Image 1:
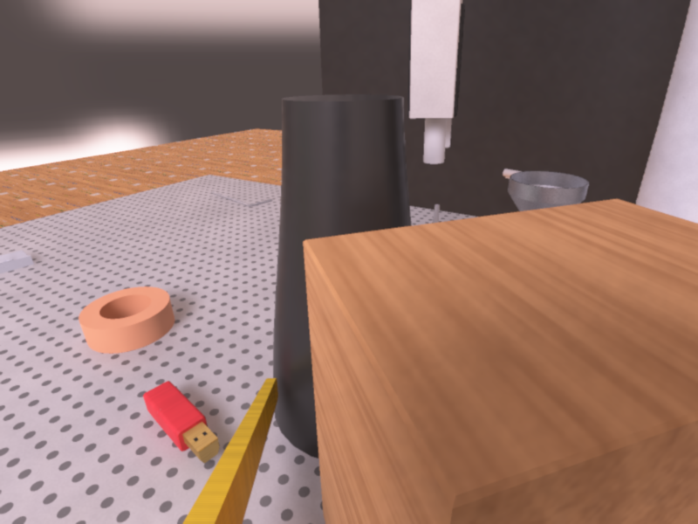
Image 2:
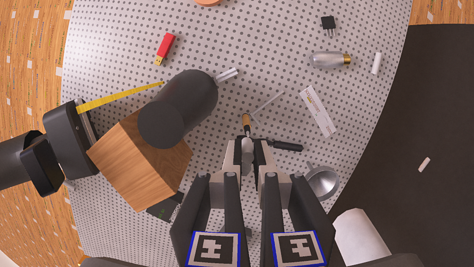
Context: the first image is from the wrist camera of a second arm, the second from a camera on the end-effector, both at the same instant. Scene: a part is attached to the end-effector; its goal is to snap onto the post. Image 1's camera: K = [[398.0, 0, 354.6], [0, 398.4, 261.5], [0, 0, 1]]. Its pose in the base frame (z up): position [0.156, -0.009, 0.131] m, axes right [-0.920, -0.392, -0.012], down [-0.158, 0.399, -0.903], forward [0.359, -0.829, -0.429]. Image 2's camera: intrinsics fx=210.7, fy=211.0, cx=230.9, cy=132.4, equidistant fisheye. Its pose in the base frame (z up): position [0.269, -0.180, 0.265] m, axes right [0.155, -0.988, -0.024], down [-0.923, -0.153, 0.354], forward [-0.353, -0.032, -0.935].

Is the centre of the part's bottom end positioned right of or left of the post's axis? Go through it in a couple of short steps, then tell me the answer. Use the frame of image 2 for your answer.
Leading end at (246, 142), post at (248, 136)
Gap along the axis ≈ 21.8 mm
Pushed straight on, it lands at (245, 133)
Its miss has a component of 2.1 px left
Scale that way ≈ 1.01 px/mm
Offset = 2.1 / 1.01 = 2.1 mm
=> Left

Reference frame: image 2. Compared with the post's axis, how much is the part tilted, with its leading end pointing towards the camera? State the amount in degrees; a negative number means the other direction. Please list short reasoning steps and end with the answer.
Leading end at (246, 142)
30 mm back along its center line: (247, 156)
If it were straight, that would be at (248, 157)
The difference has a component of 0.8 px closer to the camera
At about 1.17 px/mm, that's 0.8 / 1.17 = 0.7 mm
Its rear end leans asin(0.7 / 30) = 1° that way, so its leading end points farther from the camera
=> -1

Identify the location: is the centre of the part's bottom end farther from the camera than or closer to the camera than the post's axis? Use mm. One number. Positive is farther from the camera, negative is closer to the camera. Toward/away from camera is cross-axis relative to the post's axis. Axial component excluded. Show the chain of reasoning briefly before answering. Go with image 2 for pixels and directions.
Image 2: leading end at (246, 142), post at (248, 136)
Image 1: leading end at (433, 162), post at (437, 205)
Let g be the gap along the axis, d the offset away from image 2's camera, and s the offset to the right in image 2
s ≈ -2.1 mm
In image 2 it looks 5.0 mm out along the axis: 0.37 g + 0.93 d + 0.01 s = 5.0
In image 1 it looks 20.2 mm out along the axis: 0.96 g + 0.03 d + 0.29 s = 20.2
Solving: g = 21.8 mm, d = -3.3 mm
=> -3.3

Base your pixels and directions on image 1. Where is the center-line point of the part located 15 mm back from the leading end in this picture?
(435, 129)

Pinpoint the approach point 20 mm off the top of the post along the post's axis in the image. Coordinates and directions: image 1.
(440, 165)

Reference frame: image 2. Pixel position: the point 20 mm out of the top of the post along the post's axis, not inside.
(249, 144)

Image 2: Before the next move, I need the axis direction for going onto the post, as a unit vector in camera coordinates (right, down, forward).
[0.02, -0.35, 0.94]

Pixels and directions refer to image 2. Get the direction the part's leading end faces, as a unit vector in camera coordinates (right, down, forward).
[0.04, -0.33, 0.94]

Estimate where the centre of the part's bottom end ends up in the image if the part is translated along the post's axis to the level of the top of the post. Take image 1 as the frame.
(430, 206)
